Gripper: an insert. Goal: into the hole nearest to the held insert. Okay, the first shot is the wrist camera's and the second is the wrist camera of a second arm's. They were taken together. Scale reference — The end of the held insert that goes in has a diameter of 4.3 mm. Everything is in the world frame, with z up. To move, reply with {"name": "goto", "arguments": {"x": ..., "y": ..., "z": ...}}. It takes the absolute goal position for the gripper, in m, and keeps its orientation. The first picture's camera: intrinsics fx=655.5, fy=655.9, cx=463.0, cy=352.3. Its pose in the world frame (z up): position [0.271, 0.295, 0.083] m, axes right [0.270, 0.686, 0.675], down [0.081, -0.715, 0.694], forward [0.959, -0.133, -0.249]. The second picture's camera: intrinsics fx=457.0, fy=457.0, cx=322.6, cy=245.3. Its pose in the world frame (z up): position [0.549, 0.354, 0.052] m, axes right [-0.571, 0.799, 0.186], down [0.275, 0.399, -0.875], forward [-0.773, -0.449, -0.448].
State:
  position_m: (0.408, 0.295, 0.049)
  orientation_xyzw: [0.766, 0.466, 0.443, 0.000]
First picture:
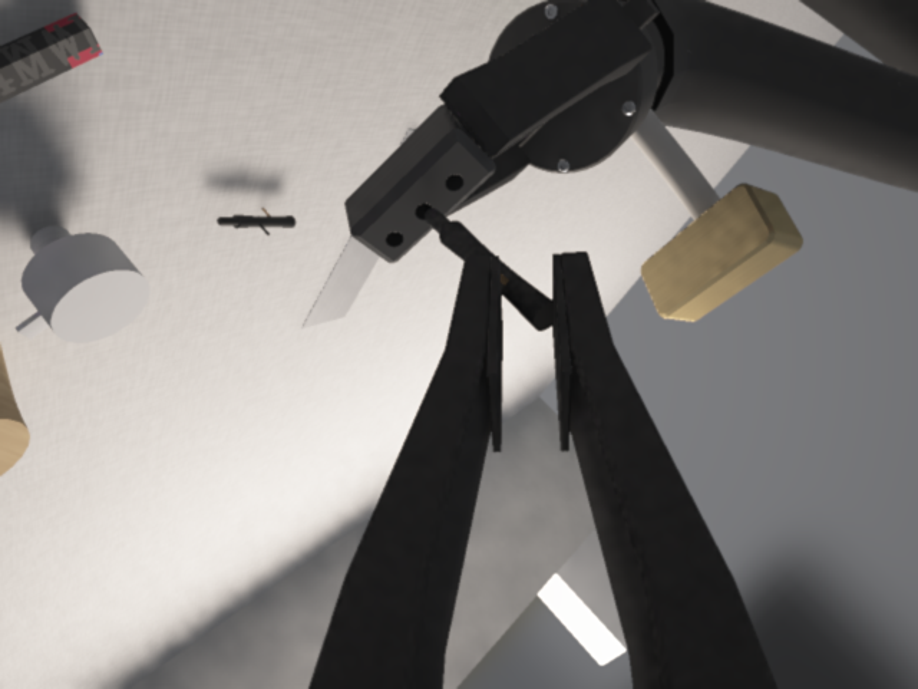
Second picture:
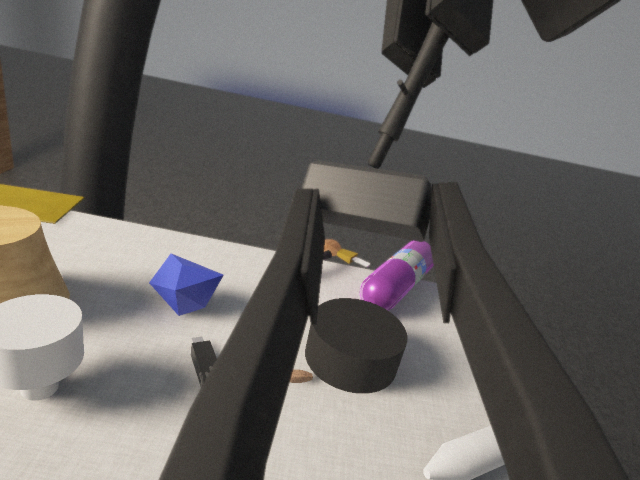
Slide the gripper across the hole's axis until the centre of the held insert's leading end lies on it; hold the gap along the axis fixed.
{"name": "goto", "arguments": {"x": 0.408, "y": 0.294, "z": 0.048}}
